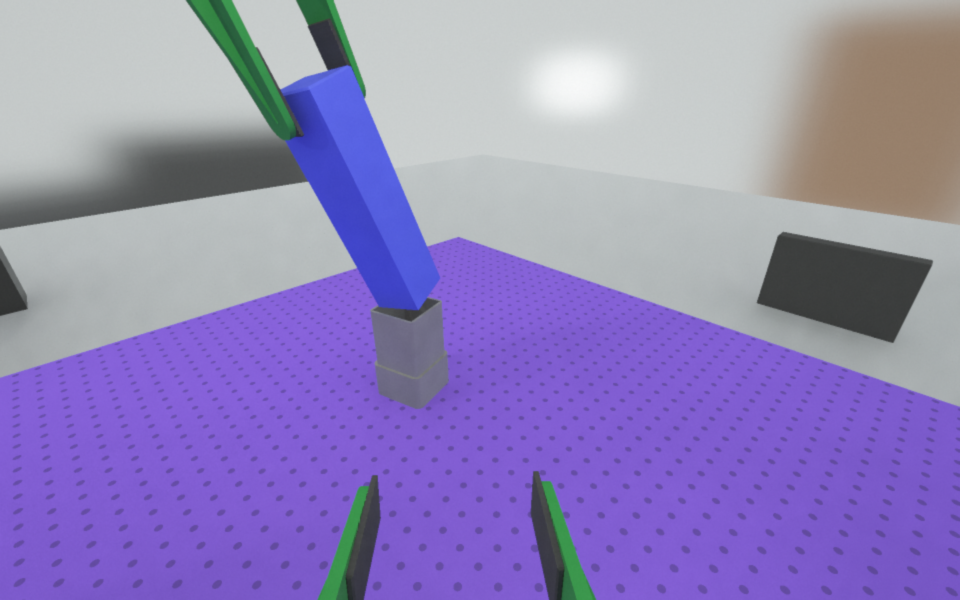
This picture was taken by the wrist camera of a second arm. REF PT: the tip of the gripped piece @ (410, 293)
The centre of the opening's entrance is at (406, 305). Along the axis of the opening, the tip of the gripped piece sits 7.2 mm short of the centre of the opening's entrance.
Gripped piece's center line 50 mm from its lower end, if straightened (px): (404, 218)
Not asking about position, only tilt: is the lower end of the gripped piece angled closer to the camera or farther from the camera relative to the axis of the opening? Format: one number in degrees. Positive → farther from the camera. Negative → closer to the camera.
9
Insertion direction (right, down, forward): [0.01, 0.89, 0.45]
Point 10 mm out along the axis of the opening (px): (405, 291)
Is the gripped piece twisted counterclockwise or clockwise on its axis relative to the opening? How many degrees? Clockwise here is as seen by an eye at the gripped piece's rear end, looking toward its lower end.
Counterclockwise, 4°
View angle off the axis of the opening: 63°
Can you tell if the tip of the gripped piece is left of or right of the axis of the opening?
Right
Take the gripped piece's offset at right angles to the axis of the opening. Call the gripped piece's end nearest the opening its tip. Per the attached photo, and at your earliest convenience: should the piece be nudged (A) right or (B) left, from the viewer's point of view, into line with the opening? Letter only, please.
B
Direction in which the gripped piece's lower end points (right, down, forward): [0.27, 0.75, 0.61]
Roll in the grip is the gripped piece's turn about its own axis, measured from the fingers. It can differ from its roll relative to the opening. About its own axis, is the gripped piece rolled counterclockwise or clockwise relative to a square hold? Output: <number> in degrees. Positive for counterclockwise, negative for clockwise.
15
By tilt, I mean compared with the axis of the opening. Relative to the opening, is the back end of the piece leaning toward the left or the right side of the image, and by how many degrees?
Toward the left side, 17 degrees
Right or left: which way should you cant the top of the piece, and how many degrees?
Right, 17 degrees
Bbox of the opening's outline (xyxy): [372, 291, 439, 321]
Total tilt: 20°
